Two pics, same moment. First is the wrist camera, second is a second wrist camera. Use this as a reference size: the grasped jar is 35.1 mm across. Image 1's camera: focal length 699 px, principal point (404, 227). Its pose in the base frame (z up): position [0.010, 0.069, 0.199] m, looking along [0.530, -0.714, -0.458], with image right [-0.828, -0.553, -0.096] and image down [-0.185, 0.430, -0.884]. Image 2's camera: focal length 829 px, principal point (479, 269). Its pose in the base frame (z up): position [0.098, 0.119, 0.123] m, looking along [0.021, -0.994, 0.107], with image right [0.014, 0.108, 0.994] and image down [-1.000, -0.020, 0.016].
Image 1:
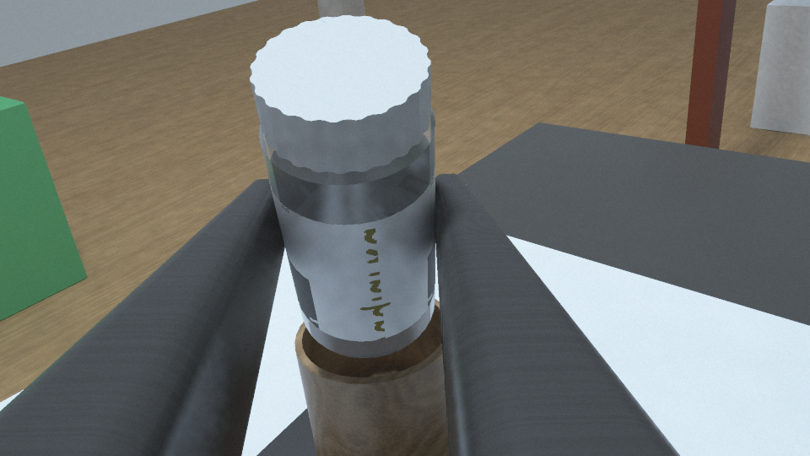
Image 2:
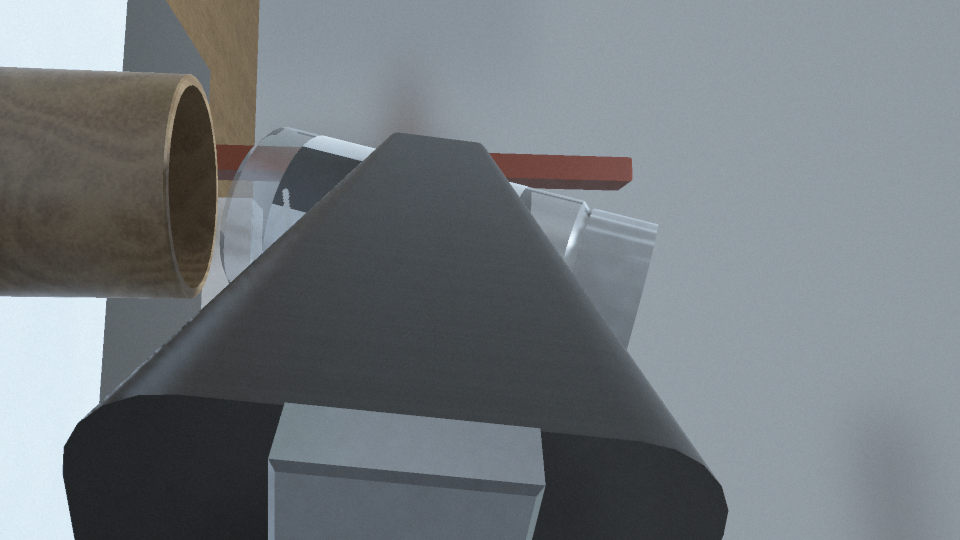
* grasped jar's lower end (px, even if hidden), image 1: (368, 304)
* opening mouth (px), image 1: (374, 329)
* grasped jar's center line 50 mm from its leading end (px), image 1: (352, 165)
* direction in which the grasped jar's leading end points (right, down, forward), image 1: [0.03, 0.67, 0.74]
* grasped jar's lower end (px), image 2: (261, 211)
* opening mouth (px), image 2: (195, 187)
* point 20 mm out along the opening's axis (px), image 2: (294, 190)
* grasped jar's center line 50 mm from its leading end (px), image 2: (501, 276)
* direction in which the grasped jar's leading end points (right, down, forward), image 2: [-0.95, -0.26, 0.16]
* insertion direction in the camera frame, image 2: [-0.99, -0.02, -0.11]
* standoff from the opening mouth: 14 mm
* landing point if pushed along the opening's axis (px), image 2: (186, 209)
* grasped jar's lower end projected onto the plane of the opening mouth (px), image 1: (374, 348)

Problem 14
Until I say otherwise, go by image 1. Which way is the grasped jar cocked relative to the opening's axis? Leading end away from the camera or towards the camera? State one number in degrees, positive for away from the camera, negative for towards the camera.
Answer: 21

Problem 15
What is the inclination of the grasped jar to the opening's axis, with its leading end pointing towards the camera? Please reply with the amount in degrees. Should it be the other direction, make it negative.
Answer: -21

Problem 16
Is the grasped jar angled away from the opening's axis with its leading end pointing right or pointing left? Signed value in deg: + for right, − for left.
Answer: -1

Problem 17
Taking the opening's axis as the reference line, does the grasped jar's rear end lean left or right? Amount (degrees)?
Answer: right, 1°

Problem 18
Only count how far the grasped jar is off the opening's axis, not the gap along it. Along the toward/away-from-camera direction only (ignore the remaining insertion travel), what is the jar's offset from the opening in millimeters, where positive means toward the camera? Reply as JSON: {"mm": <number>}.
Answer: {"mm": 9}

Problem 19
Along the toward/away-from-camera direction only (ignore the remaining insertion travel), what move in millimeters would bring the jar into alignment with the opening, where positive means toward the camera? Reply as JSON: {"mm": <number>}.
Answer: {"mm": -9}
